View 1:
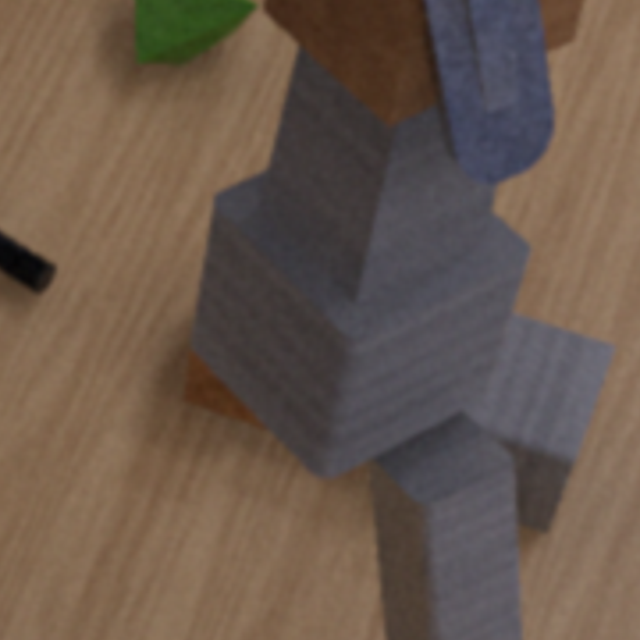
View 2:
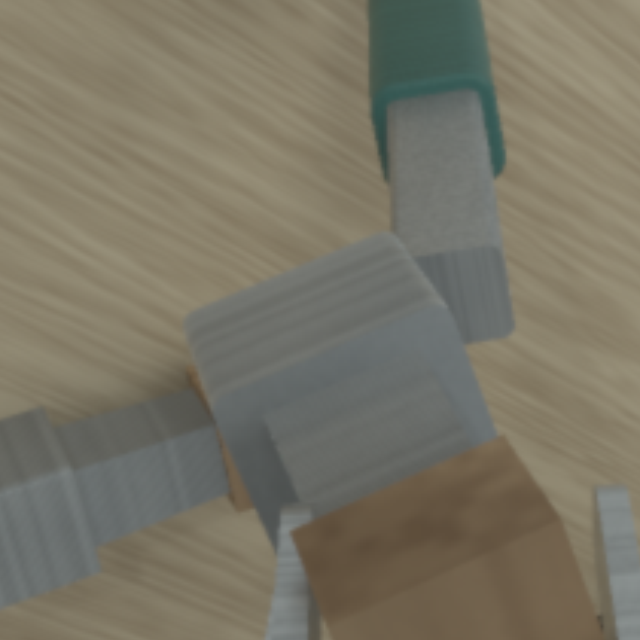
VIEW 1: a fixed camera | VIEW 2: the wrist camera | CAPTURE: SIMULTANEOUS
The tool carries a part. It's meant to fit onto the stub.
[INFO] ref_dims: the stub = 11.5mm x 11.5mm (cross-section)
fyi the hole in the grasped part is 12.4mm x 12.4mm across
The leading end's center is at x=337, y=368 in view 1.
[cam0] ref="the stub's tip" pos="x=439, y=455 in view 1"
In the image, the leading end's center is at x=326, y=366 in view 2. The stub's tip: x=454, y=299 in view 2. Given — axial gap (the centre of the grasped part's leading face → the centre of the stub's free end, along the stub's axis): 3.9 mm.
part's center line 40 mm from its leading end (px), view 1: x=404, y=78
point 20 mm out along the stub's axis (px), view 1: x=428, y=300
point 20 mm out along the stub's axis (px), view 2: x=464, y=408
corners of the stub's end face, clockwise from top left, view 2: x=389, y=261, x=500, y=243, x=516, y=335, x=409, y=353
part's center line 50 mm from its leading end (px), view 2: x=454, y=614
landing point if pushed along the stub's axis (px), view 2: x=326, y=346
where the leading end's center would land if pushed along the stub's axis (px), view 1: x=340, y=396
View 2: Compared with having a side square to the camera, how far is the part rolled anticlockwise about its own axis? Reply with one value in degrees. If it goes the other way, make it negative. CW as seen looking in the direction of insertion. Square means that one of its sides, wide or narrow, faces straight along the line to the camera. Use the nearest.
-4.2
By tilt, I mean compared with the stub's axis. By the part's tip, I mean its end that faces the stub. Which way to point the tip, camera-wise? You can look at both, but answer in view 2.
Toward the camera.
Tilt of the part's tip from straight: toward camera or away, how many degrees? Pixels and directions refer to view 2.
Away, 9.3°
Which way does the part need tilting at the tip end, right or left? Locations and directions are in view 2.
Right
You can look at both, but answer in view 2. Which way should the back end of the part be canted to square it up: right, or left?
It should be canted left.
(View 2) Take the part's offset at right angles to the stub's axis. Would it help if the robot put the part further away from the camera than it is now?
No
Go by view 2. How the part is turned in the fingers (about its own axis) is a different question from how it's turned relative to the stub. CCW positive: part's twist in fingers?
+16.3°
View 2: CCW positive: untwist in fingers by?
-16.3°
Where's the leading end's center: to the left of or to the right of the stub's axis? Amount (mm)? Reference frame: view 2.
left, 13.4 mm
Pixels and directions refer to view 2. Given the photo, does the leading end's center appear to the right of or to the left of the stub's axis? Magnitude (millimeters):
left, 13.4 mm
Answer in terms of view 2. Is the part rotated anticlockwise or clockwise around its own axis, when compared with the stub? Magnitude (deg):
anticlockwise, 8.1°
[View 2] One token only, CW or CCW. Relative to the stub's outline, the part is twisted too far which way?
CCW
